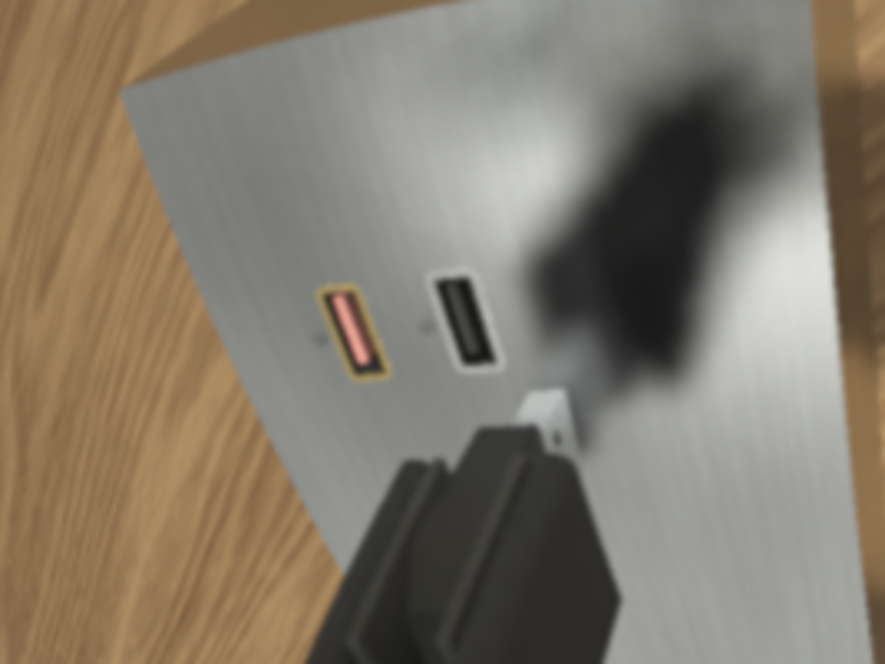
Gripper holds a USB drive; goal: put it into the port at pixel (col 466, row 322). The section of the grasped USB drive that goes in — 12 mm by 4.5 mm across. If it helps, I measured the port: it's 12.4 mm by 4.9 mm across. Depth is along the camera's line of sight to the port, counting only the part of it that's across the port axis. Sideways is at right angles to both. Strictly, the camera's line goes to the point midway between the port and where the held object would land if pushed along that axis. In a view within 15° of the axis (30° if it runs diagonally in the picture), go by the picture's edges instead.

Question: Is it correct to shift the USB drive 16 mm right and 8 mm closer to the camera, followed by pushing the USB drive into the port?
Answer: No. That move goes the wrong way. Swing the USB drive's tail end 2.6° right and 6.2° farther from the camera, pivoting on its tip. Move the USB drive 16 mm left and 8 mm closer to the camera. Then guide it straight in.
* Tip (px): x=558, y=432
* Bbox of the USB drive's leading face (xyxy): [530, 388, 585, 473]
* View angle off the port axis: 41.6°
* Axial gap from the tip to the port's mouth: 1 mm
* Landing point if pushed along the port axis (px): x=560, y=427
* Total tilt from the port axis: 6.7°
